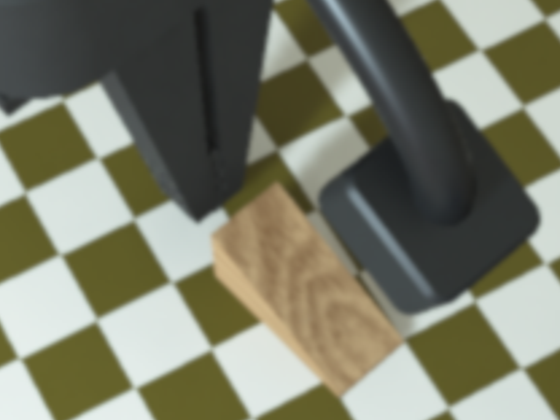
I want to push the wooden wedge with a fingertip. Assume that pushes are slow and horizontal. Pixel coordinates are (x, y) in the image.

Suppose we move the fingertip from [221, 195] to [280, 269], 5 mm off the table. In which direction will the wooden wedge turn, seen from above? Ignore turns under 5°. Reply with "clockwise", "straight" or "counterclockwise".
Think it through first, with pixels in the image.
In the image, it goes mostly down.
The center of mass is at [291, 279]. Projected to the push's height, it's at [291, 285].
The push's line passes through the center of mass.
Pushing down, through the center of mass, slides it with almost no turn.
Answer: straight
